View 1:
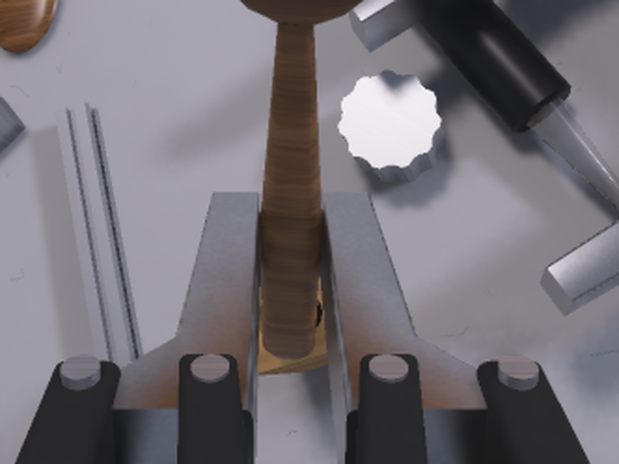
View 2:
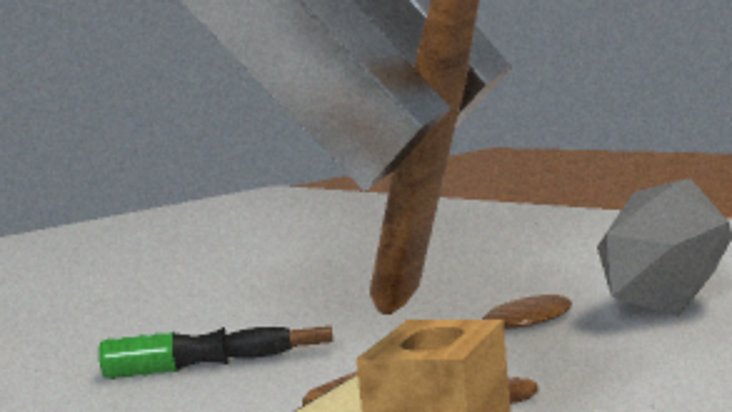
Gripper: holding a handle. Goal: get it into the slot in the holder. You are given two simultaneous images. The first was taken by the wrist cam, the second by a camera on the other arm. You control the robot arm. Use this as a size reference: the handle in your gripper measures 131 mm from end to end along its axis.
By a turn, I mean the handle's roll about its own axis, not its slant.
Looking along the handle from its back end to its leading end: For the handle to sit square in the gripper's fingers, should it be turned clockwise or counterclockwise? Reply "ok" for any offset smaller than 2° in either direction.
counterclockwise

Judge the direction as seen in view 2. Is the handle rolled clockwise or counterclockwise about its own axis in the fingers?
clockwise

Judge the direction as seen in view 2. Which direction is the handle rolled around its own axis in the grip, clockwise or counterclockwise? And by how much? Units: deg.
clockwise, 7°
